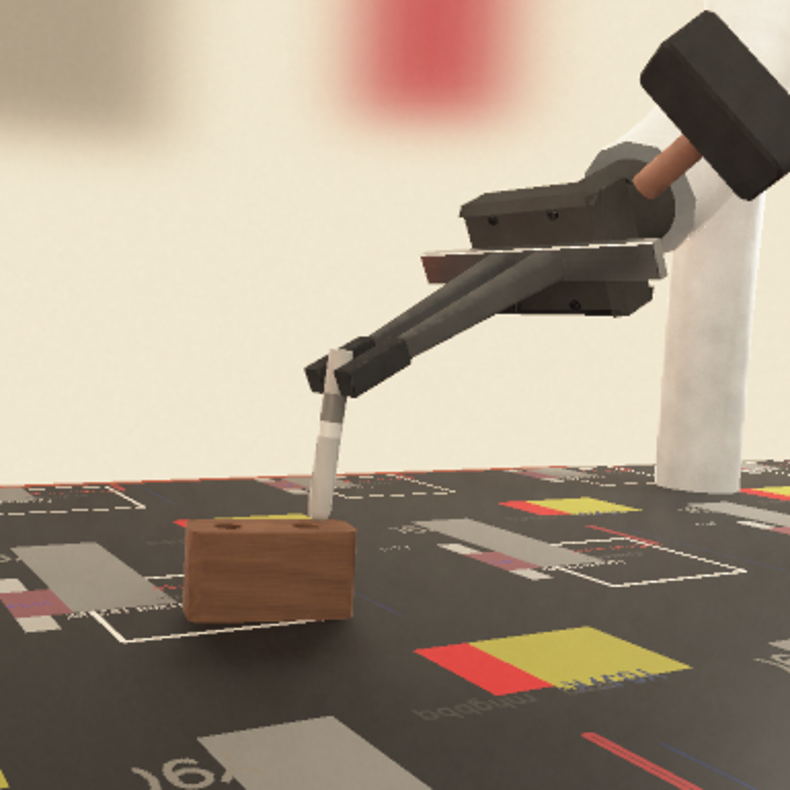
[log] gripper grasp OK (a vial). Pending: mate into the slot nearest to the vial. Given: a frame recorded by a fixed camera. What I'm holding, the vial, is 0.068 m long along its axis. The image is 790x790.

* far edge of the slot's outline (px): [306, 522]
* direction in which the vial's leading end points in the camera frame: [-0.13, 0.99, 0.08]
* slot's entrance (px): [306, 525]

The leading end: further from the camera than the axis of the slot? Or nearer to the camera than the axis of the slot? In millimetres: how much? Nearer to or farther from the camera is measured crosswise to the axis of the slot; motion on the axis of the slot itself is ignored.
Hard to tell from this view: probably between 0.0 mm and 17.0 mm further. I'd look again from closer, or from another side.
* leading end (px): [317, 520]

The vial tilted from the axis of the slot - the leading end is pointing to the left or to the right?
left

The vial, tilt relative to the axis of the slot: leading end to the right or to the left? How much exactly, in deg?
5° left
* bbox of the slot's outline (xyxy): [292, 522, 319, 528]
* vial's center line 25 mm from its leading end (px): [326, 458]
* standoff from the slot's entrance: 0.5 mm
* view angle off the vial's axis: 78°
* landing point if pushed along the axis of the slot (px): [317, 522]
